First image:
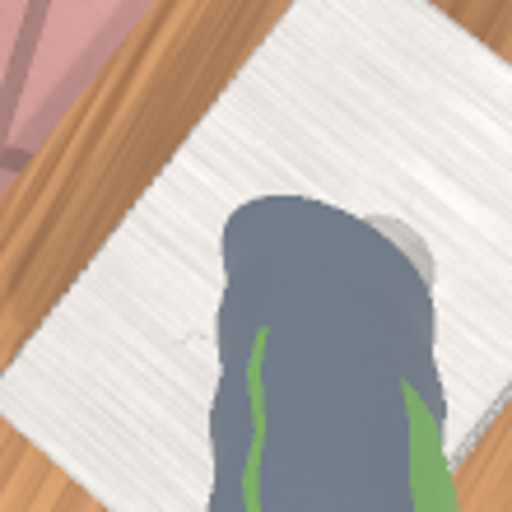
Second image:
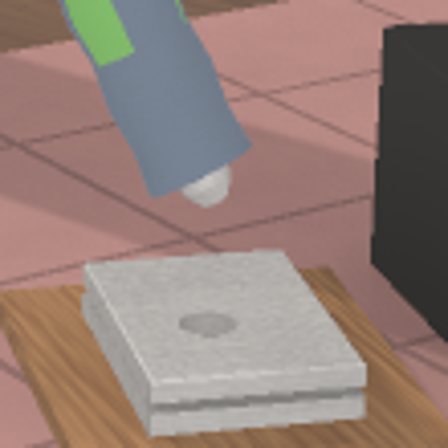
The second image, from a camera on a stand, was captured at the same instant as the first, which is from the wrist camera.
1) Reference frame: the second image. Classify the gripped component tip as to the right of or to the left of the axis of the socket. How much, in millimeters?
0.2 mm right
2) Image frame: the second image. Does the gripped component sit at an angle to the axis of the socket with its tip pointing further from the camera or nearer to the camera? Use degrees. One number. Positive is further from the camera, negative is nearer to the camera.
-7
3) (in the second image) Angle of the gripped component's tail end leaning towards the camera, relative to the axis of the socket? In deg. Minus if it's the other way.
-7
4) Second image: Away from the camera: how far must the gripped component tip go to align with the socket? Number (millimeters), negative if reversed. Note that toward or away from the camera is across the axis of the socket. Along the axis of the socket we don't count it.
0.0
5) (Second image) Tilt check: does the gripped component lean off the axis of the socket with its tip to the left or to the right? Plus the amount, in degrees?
28° right
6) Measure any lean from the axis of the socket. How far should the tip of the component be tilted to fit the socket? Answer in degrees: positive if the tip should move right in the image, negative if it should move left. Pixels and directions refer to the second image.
-28°
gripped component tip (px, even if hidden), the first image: [328, 255]
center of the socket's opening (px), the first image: [377, 273]
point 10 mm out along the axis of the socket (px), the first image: [354, 266]
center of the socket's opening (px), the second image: [208, 323]
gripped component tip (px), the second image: [215, 200]
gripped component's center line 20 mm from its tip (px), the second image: [161, 86]
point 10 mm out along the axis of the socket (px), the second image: [211, 263]
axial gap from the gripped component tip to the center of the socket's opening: 20.3 mm
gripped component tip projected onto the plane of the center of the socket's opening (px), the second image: [209, 323]
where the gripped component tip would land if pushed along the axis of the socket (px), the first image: [377, 271]
